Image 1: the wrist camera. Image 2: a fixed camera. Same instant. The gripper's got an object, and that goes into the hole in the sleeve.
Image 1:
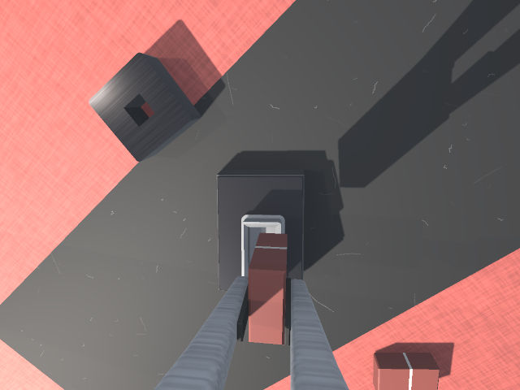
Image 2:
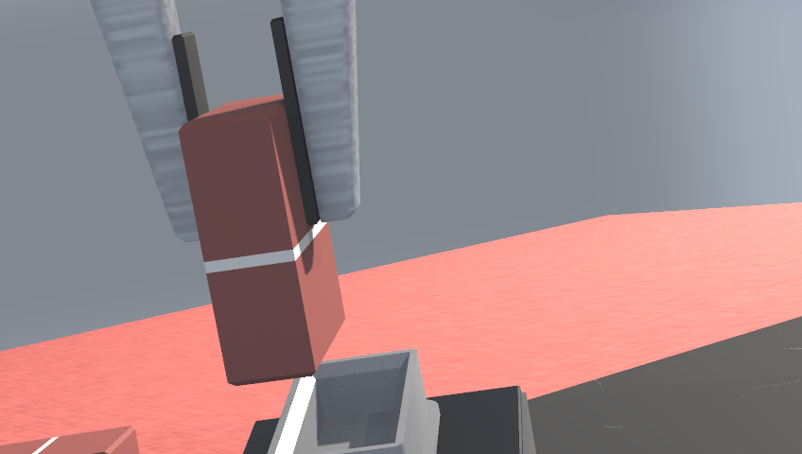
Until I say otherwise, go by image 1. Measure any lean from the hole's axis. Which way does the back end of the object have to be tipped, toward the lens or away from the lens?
Toward the lens
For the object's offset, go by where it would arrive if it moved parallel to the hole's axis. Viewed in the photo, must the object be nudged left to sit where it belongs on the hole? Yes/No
Yes
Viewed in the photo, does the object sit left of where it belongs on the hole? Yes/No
No
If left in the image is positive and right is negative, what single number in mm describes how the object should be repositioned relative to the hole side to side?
+6.9 mm
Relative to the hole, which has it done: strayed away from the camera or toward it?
toward
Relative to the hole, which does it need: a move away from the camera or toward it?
away
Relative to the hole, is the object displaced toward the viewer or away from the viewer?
Toward the viewer
